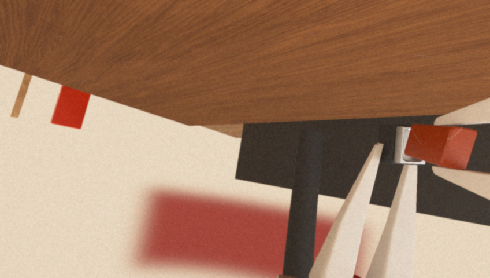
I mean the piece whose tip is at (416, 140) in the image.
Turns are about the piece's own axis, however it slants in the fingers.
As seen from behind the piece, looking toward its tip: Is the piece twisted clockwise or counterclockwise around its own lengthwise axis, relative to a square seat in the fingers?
Clockwise
